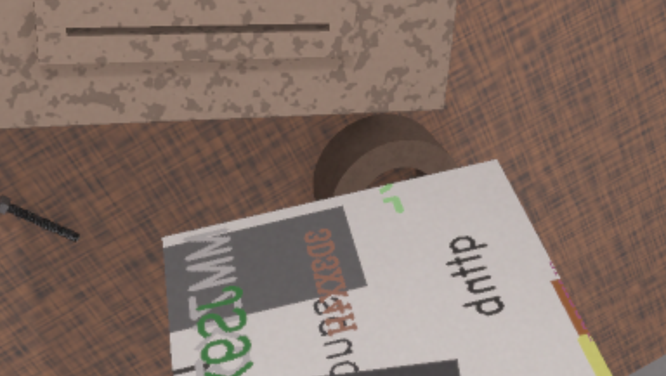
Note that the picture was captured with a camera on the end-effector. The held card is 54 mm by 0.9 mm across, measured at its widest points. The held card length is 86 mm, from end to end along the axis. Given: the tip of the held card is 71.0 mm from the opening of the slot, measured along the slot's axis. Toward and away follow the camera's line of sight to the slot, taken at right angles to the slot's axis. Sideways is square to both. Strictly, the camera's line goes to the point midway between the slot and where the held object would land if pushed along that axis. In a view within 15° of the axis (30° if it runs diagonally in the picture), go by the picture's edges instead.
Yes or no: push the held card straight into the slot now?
No. Swing the held card's back end 9° to the right and 4° toward the viewer, pivoting on its tip. Twist it 15° clockwise, as seen from its back end. Move the held card 4.6 mm to the left and 8.4 mm toward the viewer. Then push it straight in.
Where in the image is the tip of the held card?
[331, 199]
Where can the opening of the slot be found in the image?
[202, 29]
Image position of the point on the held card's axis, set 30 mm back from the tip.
[368, 325]
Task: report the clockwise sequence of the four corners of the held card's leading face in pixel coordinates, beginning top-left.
[170, 234], [488, 160], [488, 165], [172, 239]
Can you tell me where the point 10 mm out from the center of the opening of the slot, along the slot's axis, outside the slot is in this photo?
[211, 45]
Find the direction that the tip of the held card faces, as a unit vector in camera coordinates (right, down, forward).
[-0.19, -0.61, 0.77]
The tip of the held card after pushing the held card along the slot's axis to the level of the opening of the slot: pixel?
[241, 51]
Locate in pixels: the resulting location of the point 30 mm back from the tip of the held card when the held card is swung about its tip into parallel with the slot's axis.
[391, 298]
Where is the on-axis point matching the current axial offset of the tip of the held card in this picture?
[281, 173]
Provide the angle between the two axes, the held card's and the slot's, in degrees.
10°
